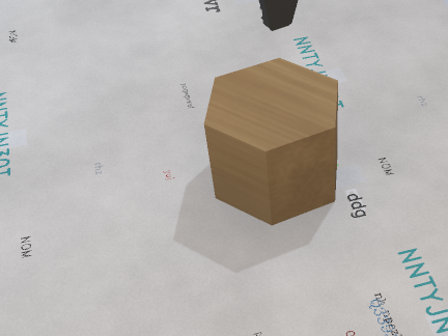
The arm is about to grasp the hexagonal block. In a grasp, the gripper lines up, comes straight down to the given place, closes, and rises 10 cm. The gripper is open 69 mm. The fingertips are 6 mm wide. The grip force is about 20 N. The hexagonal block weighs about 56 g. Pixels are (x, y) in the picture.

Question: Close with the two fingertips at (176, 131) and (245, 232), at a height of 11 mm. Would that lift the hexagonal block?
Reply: No.
